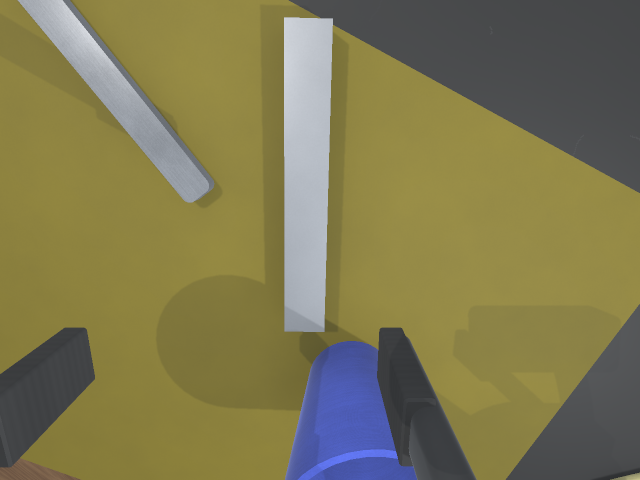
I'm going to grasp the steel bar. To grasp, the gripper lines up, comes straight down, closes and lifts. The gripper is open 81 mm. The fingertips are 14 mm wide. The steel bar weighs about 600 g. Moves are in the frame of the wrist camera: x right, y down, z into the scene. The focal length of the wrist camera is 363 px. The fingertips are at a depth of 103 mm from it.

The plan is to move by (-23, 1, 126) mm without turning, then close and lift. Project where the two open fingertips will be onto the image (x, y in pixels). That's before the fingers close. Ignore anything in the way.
(181, 292) and (310, 292)

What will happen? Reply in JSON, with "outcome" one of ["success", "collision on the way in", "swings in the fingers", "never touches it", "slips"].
{"outcome": "collision on the way in"}

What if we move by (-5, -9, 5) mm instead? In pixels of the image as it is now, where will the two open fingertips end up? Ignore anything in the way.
(85, 318) and (358, 318)

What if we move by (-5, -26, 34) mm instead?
(134, 257) and (349, 257)
